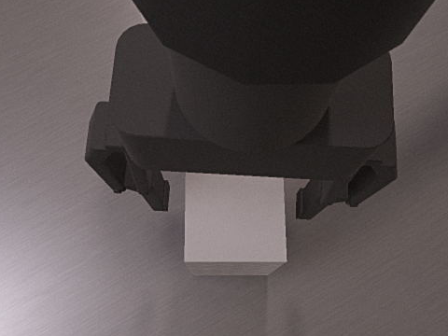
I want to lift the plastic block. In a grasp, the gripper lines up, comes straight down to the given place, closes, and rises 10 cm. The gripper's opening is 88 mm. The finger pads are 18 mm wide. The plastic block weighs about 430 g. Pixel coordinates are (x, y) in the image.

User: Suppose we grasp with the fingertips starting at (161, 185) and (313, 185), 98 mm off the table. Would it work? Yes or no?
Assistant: No
